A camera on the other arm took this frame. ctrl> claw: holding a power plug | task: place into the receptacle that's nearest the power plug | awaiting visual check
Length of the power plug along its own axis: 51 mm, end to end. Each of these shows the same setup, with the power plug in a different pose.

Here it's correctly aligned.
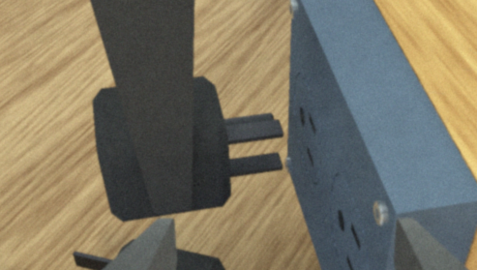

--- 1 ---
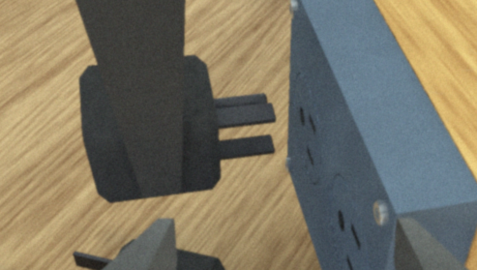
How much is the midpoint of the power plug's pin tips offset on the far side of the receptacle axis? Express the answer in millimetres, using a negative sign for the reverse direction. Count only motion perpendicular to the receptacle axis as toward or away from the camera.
-5.0
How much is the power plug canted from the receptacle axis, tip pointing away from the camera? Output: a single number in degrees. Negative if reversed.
-1.0
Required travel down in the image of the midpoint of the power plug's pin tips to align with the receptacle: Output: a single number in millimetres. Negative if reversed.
5.3
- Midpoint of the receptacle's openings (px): [306, 129]
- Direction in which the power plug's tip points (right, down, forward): [0.98, -0.14, 0.16]

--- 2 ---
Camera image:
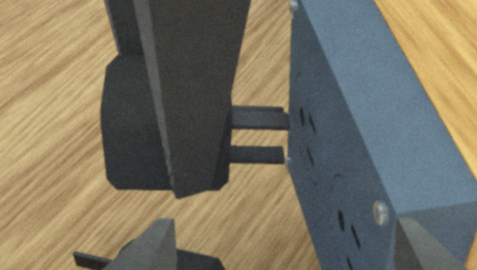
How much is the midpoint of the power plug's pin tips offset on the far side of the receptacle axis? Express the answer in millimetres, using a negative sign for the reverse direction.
-1.4
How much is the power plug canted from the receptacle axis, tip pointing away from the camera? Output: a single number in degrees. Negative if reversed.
-2.8
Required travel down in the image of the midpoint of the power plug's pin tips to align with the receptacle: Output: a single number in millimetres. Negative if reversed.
1.4
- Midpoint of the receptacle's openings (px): [306, 129]
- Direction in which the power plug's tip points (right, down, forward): [0.99, 0.01, 0.14]

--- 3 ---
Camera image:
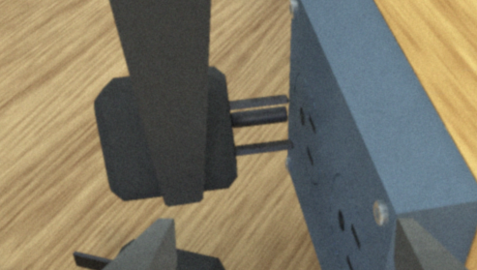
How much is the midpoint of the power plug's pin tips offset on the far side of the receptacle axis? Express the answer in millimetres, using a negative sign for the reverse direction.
-8.2
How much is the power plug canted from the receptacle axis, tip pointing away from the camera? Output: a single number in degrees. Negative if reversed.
-7.5
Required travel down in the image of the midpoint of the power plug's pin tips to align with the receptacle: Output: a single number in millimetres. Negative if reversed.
3.9
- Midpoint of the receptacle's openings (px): [306, 129]
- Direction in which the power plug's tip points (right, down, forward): [0.99, -0.13, 0.04]

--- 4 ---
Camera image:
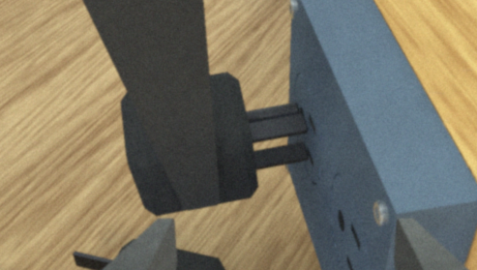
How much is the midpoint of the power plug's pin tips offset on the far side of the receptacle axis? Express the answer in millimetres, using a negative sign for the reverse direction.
1.9
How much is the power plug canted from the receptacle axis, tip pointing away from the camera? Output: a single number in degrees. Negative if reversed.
-5.1
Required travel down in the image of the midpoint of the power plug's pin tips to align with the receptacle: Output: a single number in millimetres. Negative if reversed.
1.6
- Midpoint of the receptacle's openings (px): [306, 129]
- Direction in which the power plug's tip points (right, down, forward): [0.98, -0.19, 0.08]

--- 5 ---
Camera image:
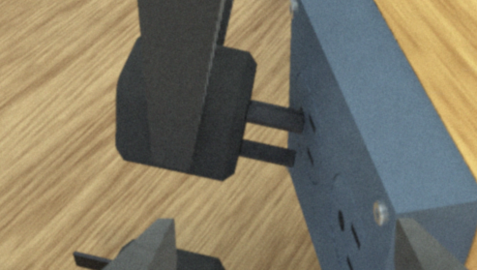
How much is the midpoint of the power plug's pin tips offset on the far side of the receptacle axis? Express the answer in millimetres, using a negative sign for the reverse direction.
-4.6
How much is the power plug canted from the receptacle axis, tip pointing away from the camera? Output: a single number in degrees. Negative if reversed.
-8.9
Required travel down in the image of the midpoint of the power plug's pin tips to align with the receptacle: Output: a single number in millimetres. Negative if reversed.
-0.4
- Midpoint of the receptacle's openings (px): [306, 129]
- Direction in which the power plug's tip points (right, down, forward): [0.98, 0.21, 0.06]

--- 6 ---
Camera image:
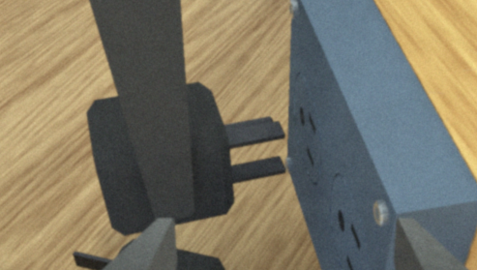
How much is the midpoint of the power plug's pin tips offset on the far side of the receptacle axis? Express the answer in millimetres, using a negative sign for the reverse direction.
-5.5
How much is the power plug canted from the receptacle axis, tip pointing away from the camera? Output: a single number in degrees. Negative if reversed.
1.4
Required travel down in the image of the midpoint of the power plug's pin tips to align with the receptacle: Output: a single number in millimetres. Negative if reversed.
-0.8
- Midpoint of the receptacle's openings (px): [306, 129]
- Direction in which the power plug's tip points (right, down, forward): [0.96, -0.21, 0.19]

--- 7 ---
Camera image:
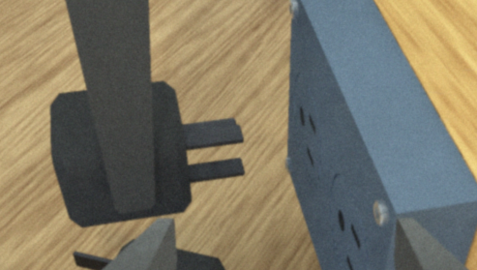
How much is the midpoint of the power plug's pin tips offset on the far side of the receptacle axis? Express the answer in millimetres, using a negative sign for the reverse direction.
0.0
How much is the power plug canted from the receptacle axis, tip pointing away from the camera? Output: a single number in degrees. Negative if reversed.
-0.1
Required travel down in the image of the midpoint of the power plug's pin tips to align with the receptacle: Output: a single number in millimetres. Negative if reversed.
0.0
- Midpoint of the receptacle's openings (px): [306, 129]
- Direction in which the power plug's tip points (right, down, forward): [0.97, -0.15, 0.17]
